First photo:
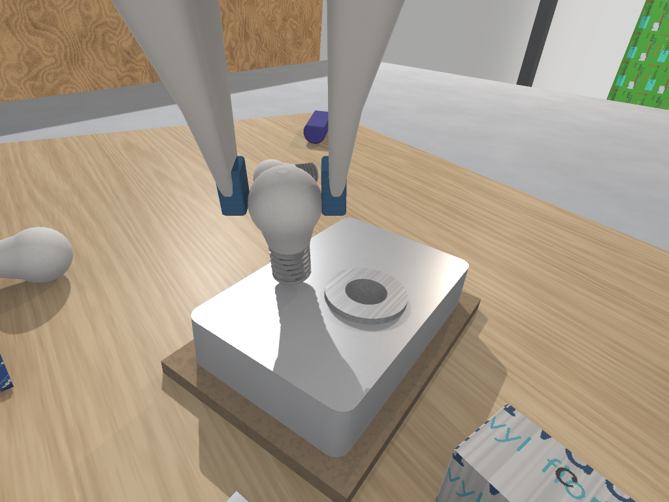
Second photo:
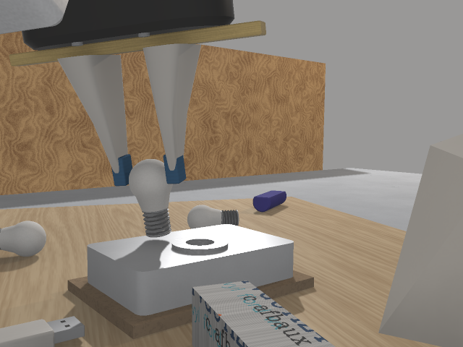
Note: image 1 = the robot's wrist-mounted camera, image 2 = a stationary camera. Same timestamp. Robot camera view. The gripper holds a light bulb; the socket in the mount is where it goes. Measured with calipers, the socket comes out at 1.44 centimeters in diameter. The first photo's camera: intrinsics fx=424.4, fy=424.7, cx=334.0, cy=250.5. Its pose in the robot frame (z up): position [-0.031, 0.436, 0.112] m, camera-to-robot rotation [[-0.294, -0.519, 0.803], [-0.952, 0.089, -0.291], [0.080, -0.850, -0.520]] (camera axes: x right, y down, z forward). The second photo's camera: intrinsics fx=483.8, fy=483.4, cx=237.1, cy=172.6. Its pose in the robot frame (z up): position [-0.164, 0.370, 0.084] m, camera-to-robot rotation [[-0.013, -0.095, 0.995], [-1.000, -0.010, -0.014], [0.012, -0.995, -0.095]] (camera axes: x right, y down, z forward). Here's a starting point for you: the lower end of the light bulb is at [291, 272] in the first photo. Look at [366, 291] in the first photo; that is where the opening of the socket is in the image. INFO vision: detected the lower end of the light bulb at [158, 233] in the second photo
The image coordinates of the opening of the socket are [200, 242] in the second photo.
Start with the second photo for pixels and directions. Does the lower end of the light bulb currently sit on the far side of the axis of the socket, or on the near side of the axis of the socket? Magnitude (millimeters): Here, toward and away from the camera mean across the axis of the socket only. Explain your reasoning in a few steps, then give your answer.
The second photo: lower end at [158, 233], socket at [200, 242]
The first photo: lower end at [291, 272], socket at [366, 291]
Let g be the gap along the axis, d the offset away from the second photo's camera, and s the offset to the right in the second photo
s ≈ -21.1 mm
In the second photo it looks 4.8 mm out along the axis: 0.97 g + 0.23 d + 0.01 s = 4.8
In the first photo it looks -26.6 mm across the axis (right is positive): -0.53 d + 0.85 s = -26.6
Solving: g = 1.3 mm, d = 16.3 mm
=> 16.3 mm to the far side
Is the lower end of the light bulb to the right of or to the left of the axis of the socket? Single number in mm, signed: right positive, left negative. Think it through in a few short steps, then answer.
Lower end at [158, 233], socket at [200, 242]
Gap along the axis ≈ 1.2 mm
Pushed straight in, it lands at [158, 235]
Its miss has a component of 41.3 px left
Scale that way ≈ 1.95 px/mm
Offset = 41.3 / 1.95 = 21.2 mm
=> -21.2
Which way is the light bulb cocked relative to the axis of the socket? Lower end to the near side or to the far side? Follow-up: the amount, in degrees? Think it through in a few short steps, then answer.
If it were straight, the light bulb would be seen about 78° from end-on
It's seen about 72° from end-on
Its top leans 78 - 72 = 6° to the near side, so its lower end points to the far side
=> 6 deg to the far side
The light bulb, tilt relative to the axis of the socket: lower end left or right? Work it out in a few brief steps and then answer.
Lower end at [158, 233]
30 mm back along its center line: [150, 178]
If it were straight, that would be at [158, 176]
The difference has a component of 7.6 px left
At about 1.95 px/mm, that's 7.6 / 1.95 = 3.9 mm
Its top leans asin(3.9 / 30) = 7° that way, so its lower end points right
=> right
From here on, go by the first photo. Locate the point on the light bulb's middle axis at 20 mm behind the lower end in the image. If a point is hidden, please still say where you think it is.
[287, 225]
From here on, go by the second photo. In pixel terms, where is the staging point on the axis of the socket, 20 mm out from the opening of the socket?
[200, 202]
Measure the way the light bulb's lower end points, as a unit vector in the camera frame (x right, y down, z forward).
[0.11, 0.97, 0.21]
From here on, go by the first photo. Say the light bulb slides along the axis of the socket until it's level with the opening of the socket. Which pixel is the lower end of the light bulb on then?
[291, 274]
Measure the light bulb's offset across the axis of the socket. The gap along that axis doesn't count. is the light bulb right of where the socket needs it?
no
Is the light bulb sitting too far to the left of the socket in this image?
Yes
